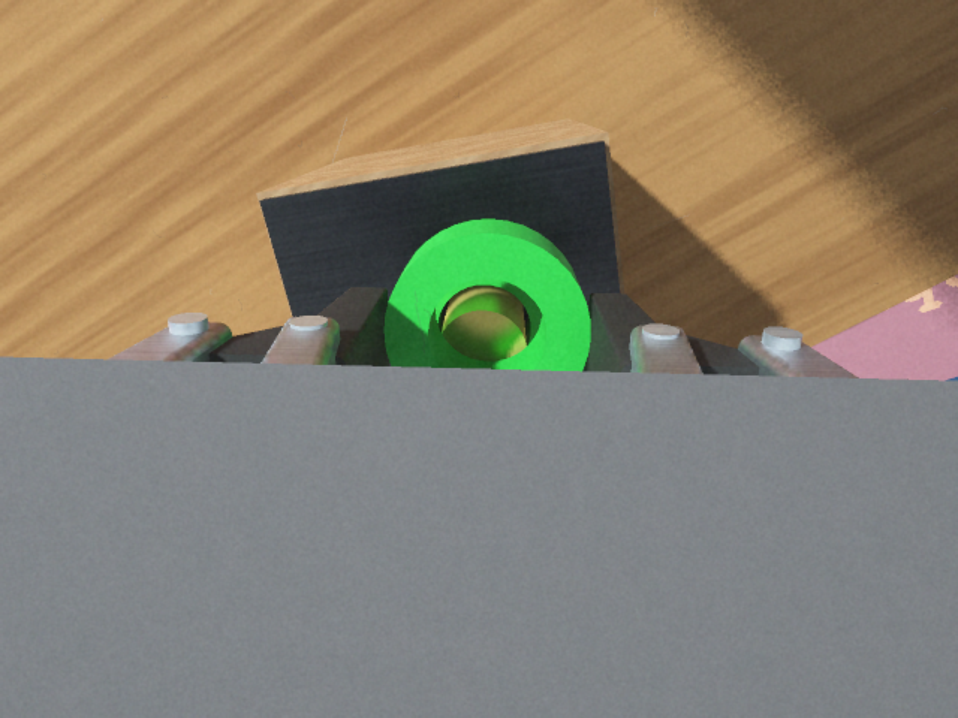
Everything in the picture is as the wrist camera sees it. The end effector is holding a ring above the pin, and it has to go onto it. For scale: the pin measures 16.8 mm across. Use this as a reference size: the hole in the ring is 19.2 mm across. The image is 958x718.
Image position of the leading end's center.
(488, 311)
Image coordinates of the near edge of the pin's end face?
(485, 310)
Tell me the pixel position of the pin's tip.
(482, 353)
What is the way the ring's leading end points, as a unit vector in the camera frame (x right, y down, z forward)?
[0.01, -0.36, 0.93]
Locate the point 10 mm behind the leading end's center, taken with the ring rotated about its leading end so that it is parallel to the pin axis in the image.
(487, 330)
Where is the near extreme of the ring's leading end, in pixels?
(495, 219)
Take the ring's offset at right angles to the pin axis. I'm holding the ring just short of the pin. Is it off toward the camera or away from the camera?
It's off toward the camera.
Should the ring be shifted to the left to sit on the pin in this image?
Yes
